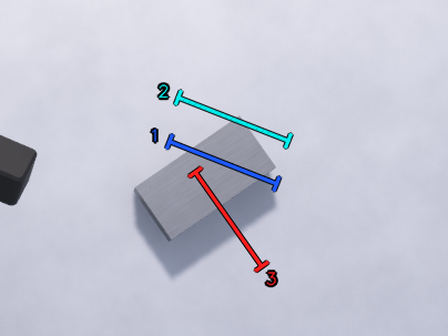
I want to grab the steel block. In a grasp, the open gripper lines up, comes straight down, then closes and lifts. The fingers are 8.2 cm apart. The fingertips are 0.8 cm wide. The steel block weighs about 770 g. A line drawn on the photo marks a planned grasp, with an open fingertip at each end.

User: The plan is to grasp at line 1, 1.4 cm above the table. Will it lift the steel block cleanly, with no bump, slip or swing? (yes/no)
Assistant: no
